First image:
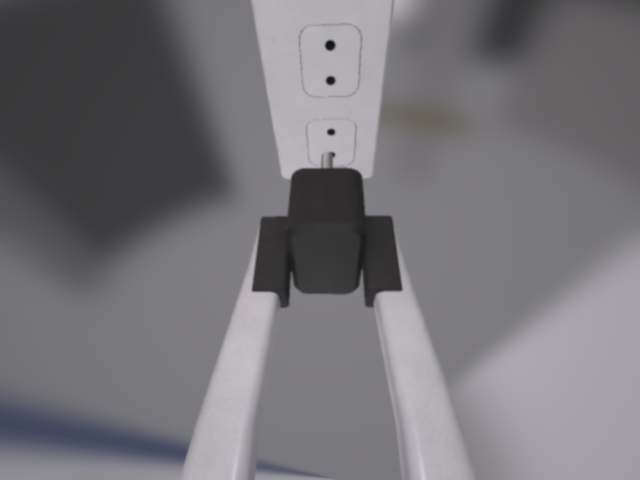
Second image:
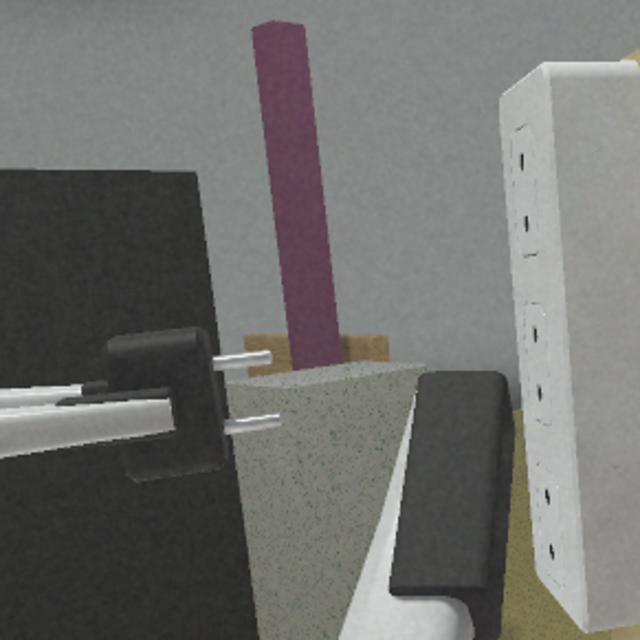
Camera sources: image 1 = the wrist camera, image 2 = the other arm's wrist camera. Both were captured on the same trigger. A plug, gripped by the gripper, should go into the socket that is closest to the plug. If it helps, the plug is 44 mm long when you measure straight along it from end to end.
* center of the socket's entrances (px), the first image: (330, 63)
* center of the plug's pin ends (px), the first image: (327, 174)
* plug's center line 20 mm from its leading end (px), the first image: (326, 212)
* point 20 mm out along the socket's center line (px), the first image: (330, 85)
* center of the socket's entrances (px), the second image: (537, 363)
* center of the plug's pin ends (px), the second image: (276, 388)
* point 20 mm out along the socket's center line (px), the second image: (476, 369)
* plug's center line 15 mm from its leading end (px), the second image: (224, 395)
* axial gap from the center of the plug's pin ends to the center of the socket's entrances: 80.6 mm
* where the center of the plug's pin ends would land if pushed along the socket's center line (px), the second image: (538, 362)
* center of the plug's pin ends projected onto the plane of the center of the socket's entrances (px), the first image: (328, 64)

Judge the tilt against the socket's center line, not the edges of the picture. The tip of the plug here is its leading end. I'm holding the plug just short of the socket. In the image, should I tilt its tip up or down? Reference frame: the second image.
Down

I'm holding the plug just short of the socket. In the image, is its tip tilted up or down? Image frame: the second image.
Up

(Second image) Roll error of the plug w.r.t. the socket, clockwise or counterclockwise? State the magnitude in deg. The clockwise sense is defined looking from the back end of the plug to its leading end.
clockwise, 1°

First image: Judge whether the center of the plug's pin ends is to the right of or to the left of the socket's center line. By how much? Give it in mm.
left, 1.1 mm

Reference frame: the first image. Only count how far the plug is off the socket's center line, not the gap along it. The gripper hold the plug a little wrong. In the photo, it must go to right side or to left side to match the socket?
Right side
